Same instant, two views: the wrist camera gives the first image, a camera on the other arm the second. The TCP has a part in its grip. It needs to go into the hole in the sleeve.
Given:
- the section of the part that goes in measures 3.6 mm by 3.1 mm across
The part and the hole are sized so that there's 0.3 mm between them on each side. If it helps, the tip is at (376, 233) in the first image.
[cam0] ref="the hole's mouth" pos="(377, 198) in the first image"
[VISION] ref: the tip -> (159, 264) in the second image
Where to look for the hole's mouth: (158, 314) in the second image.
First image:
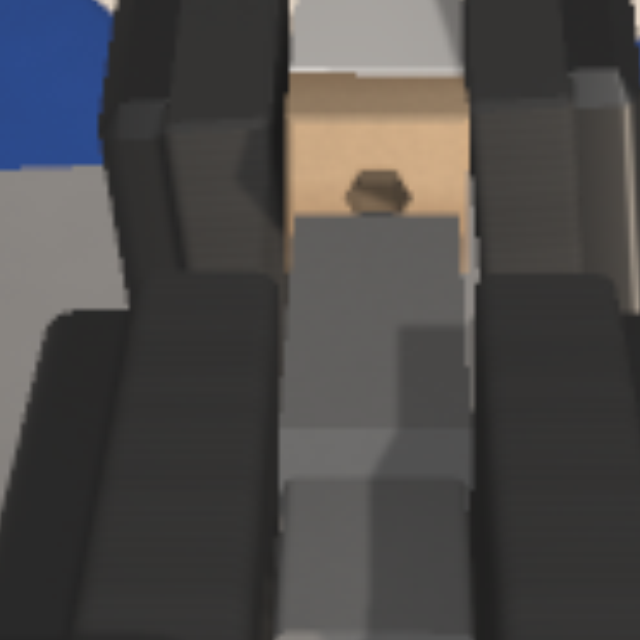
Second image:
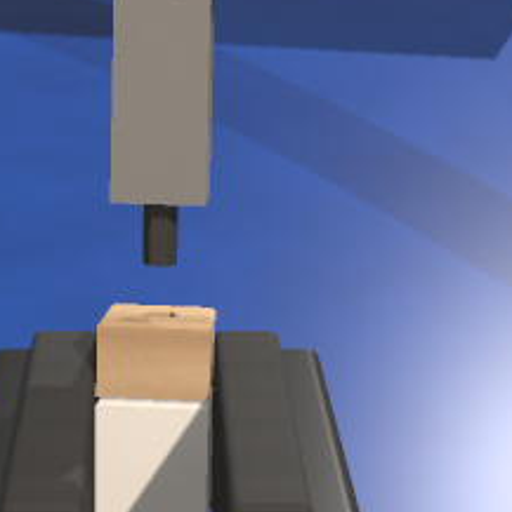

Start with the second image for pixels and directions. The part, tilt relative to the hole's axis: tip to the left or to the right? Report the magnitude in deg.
0°
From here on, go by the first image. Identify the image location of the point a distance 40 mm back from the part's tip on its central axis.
(374, 583)
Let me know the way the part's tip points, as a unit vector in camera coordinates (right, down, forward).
[-0.01, -0.33, 0.94]
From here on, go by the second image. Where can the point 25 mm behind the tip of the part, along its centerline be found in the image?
(165, 19)
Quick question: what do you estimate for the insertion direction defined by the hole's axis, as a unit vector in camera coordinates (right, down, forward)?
[-0.02, 1.00, 0.08]
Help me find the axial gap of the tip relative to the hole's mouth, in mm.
5.2 mm
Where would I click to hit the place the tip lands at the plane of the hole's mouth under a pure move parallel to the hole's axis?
(158, 314)
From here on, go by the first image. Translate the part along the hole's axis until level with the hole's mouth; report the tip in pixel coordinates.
(377, 198)
